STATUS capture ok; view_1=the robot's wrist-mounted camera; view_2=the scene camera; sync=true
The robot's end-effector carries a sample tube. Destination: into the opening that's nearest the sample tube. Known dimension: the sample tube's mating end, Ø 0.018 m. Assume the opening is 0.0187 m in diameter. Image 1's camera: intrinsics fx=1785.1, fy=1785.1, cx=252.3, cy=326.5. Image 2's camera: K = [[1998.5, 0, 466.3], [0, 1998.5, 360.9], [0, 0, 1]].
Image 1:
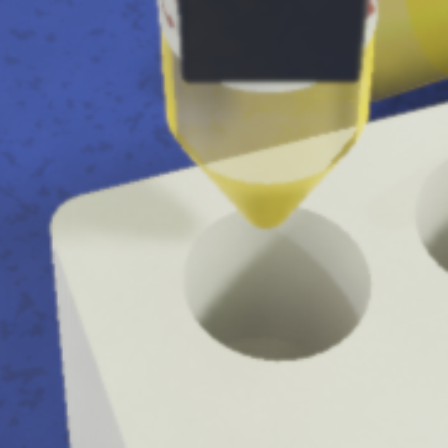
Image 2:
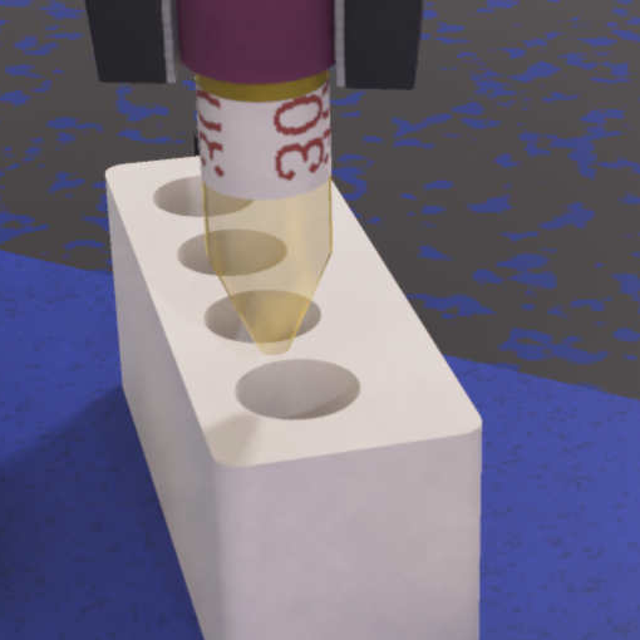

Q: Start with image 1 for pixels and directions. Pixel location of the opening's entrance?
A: (277,280)

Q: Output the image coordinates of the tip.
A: (265,209)

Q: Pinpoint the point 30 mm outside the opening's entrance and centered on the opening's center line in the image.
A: (296,83)

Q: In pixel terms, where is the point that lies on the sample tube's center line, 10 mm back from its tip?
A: (266,145)

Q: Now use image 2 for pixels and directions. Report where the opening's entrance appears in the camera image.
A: (297,388)

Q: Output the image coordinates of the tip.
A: (274,347)

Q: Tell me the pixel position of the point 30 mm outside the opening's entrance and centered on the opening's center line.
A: (291,203)

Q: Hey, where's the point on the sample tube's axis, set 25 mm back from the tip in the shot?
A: (267,193)

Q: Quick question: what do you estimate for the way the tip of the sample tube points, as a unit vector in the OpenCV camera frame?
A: [-0.01, 0.86, 0.51]

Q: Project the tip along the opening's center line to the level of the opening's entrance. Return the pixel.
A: (275,392)

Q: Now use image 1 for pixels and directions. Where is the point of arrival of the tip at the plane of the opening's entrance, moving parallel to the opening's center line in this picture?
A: (262,254)

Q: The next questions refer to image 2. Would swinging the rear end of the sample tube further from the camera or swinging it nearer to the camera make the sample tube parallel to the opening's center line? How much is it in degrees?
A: 2 degrees further

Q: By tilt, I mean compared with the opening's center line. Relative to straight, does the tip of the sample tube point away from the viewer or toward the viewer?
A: away

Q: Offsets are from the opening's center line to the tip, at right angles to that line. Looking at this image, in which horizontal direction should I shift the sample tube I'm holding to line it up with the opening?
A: To the right.

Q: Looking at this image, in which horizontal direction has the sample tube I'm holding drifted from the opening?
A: To the left.

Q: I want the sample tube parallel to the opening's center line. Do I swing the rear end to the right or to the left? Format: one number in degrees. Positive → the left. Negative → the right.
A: 0

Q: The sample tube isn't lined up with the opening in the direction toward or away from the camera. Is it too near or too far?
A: Too near

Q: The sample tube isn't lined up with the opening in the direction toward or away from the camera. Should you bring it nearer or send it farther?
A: Farther
